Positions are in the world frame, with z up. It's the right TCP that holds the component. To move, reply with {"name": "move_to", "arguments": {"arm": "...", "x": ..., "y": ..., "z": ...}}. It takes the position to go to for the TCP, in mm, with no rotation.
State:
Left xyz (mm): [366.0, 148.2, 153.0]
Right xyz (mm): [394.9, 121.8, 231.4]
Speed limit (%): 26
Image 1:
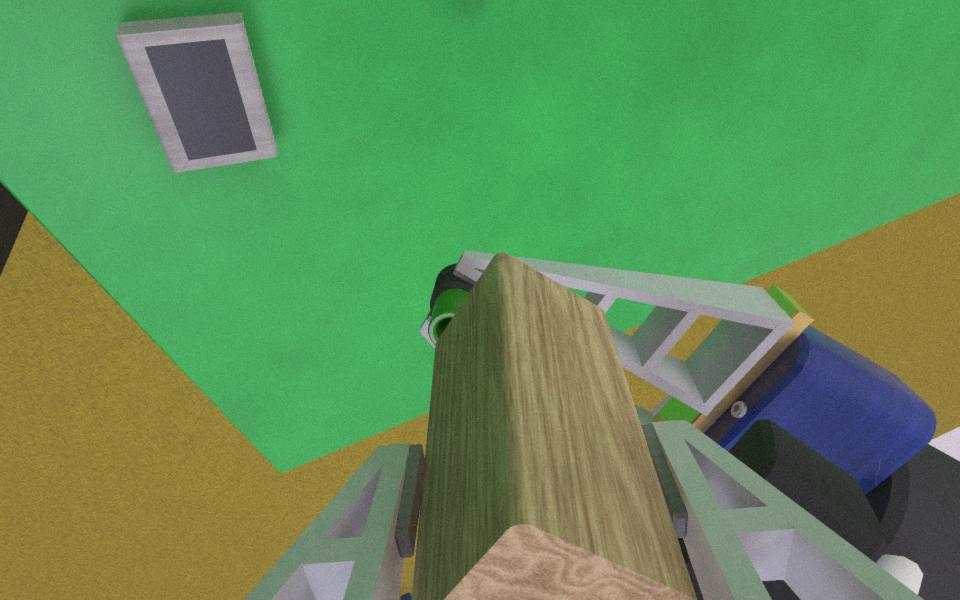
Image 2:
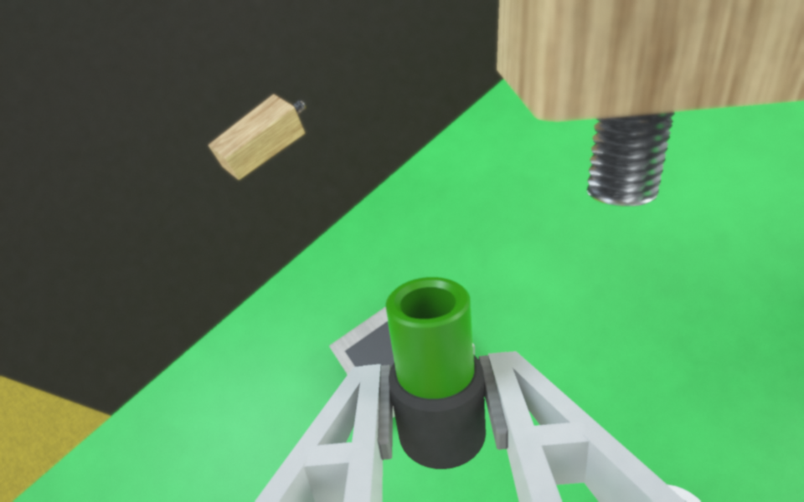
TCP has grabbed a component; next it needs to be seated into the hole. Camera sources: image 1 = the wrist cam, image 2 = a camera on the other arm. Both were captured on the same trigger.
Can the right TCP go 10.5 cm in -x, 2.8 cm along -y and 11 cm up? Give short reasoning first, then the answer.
Now at [394.9, 121.8, 231.4]
Move by [-105.0, -28.0, 110.0]
x: 394.9 - 105.0 = 289.9
y: 121.8 - 28.0 = 93.8
z: 231.4 + 110.0 = 341.4
Answer: {"name": "move_to", "arguments": {"arm": "right", "x": 289.9, "y": 93.8, "z": 341.4}}
